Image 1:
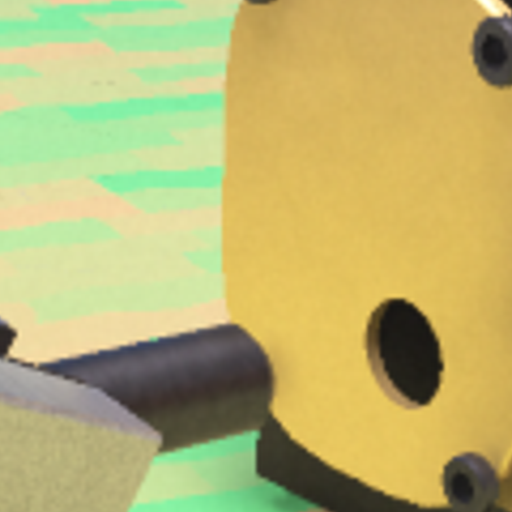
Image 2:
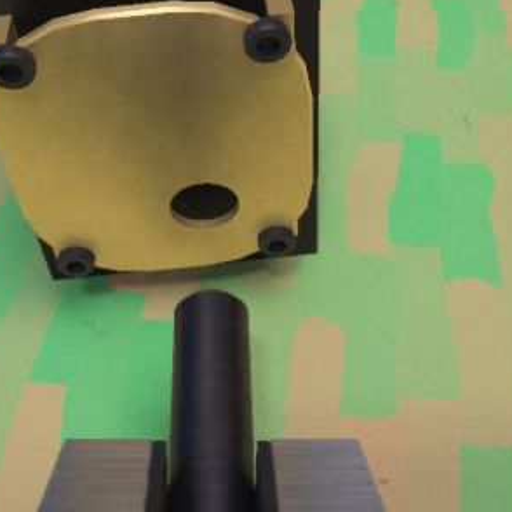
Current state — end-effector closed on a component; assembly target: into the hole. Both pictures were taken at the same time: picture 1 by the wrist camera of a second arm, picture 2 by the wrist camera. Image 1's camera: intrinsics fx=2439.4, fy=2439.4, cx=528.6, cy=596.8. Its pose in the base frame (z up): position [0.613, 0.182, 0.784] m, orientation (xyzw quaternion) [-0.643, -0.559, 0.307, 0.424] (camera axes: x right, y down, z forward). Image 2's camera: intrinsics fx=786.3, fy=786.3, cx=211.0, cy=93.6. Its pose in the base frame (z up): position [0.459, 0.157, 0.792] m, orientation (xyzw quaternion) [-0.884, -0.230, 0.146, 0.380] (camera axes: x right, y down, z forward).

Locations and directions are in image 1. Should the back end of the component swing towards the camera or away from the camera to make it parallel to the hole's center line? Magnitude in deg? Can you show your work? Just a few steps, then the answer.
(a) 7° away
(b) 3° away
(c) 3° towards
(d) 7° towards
If it were straight, the component would be seen about 53° from end-on
It's seen about 56° from end-on
Its back end leans 56 - 53 = 3° away from the camera, so its tip points towards the camera
Answer: c

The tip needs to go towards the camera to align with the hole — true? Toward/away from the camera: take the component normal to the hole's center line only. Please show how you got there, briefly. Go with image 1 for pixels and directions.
Image 1: tip at (251, 374), hole at (403, 353)
Image 2: tip at (211, 304), hole at (204, 206)
Let g be the gap along the axis, d the offset away from image 1's camera, and s the offset downward in image 1
s ≈ -1.8 mm
In image 1 it looks 12.6 mm out along the axis: 0.76 g + 0.65 d = 12.6
In image 2 it looks 0.0 mm across the axis (right is positive): -0.86 d + 0.51 s = 0.0
Solving: g = 17.5 mm, d = -1.1 mm
Answer: No
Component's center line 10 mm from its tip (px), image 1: (150, 398)
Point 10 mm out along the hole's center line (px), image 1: (317, 378)
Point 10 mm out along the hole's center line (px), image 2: (208, 264)
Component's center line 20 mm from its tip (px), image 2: (211, 468)
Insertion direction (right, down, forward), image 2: [-0.06, -0.67, 0.74]
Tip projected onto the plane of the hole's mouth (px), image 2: (203, 197)
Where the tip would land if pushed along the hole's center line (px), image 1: (405, 332)
